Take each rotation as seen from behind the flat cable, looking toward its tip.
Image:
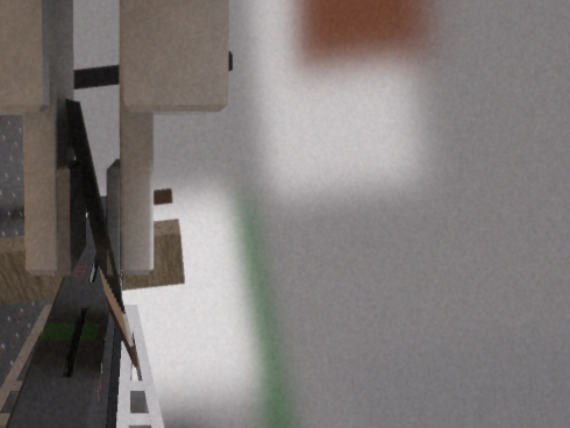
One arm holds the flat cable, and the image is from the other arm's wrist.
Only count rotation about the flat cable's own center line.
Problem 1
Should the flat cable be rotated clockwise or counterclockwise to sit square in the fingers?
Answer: Clockwise

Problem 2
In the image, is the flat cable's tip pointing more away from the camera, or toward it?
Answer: Away
